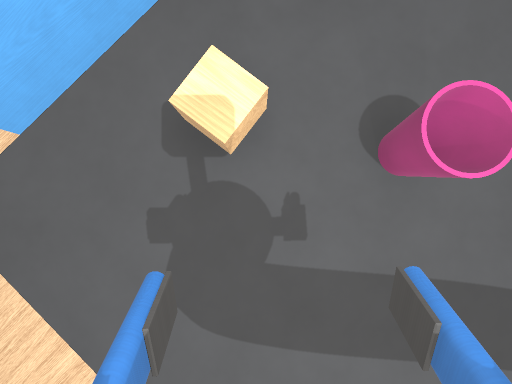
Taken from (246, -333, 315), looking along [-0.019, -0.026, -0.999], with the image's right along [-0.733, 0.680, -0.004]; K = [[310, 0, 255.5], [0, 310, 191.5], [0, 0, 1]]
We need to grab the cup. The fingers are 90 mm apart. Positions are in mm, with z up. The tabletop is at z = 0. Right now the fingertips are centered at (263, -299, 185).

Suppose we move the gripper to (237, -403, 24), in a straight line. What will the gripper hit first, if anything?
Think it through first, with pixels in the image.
Path of the gripper's tip: (283, 289) to (213, 141)
Height above the table: 185 mm to 24 mm
Nothing is in the way.
Answer: Nothing

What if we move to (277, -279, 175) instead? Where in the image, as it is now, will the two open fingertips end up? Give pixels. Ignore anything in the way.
(189, 339) and (391, 335)

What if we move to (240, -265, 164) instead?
(270, 297) and (458, 294)

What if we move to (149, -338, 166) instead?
(304, 61) and (489, 57)

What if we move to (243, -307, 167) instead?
(205, 238) and (394, 234)
